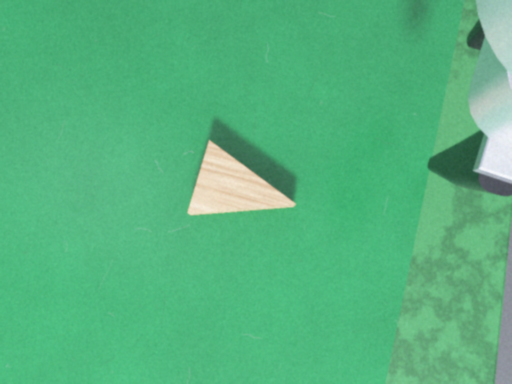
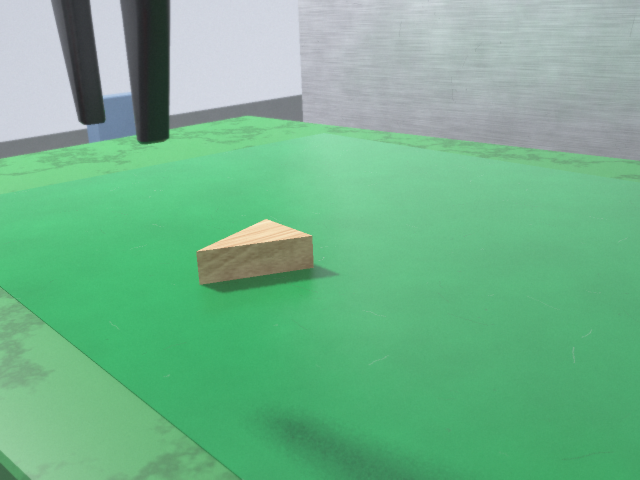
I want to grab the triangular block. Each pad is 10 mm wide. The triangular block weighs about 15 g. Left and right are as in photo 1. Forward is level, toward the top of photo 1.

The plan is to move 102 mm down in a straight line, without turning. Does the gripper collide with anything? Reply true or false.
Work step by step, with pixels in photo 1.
Path of the gripper's tip: (457, 103) to (403, 143)
Height above the table: 95 mm to -7 mm
After 96 mm, a finger hits the table at (397, 184).
Answer: true
